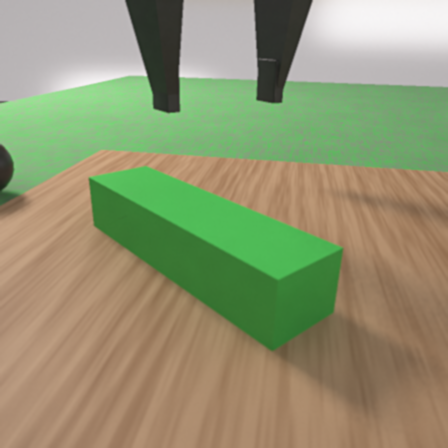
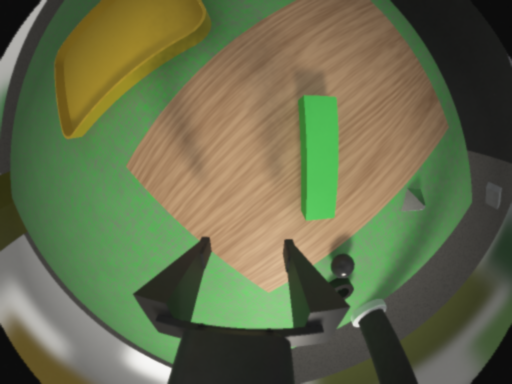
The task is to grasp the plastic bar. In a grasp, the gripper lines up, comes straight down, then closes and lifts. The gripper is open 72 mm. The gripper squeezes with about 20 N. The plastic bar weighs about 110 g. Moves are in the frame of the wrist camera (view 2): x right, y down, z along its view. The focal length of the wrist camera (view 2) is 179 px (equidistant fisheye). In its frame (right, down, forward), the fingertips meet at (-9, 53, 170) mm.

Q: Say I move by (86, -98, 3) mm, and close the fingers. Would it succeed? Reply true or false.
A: true
